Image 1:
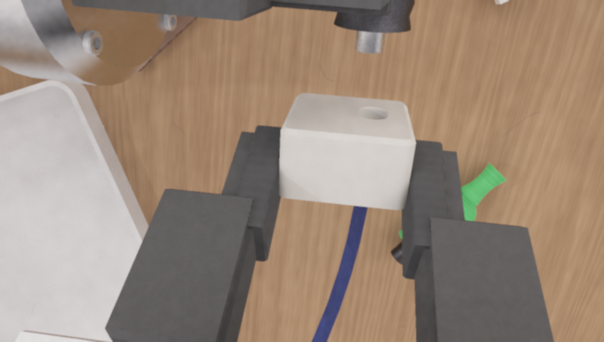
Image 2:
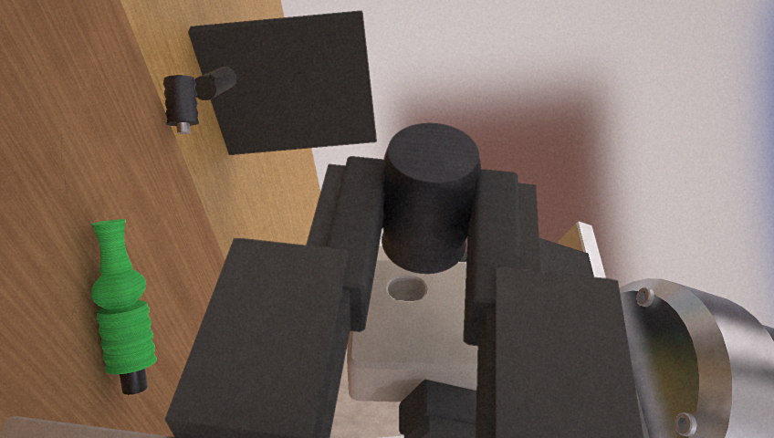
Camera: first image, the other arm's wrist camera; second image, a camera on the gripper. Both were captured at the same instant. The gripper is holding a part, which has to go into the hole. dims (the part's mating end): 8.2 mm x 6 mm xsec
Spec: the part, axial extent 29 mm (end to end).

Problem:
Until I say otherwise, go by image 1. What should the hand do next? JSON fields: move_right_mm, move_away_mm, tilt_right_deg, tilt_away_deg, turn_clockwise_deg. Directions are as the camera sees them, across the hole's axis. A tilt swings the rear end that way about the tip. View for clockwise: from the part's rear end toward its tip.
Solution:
{"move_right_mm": 2.5, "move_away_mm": 2.5, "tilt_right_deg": 0, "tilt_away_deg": 0, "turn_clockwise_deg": -6}
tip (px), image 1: (369, 49)
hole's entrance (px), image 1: (373, 112)
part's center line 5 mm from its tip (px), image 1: (372, 26)
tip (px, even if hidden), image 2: (422, 256)
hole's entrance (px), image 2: (406, 288)
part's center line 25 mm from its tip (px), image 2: (431, 167)
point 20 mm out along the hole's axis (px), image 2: (411, 230)
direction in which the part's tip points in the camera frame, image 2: [-0.02, 0.67, 0.74]
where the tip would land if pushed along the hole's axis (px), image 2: (417, 298)
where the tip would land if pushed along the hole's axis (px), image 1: (361, 115)
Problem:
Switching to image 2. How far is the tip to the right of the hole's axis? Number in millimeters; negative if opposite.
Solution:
2.6
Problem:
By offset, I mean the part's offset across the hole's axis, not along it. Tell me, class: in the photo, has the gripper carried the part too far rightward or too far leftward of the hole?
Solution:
It has carried it too far rightward.
